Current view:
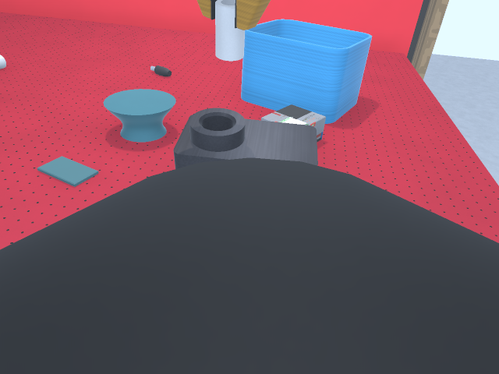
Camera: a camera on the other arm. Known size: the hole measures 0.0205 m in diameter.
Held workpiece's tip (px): (229, 55)
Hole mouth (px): (217, 121)
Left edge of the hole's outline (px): (201, 120)
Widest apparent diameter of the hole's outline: 32 px
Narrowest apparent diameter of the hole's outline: 16 px
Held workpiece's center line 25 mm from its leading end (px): (230, 9)
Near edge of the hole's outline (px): (217, 129)
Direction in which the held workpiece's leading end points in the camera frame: [-0.05, 0.74, 0.67]
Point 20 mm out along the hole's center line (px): (217, 91)
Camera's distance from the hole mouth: 24.1 cm
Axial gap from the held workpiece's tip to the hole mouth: 40.2 mm
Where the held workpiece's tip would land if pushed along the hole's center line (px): (228, 116)
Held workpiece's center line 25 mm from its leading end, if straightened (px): (230, 8)

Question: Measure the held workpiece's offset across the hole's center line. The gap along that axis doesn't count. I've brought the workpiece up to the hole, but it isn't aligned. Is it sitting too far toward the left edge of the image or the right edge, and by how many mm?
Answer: The right edge, 7.2 mm

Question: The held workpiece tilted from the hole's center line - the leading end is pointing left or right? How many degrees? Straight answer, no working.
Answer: 0°

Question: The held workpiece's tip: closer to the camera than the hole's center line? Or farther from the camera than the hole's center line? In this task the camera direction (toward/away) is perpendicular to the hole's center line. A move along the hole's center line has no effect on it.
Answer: Farther

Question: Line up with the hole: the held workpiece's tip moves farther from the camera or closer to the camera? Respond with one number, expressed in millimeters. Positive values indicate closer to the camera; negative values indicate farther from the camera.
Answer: 6.4
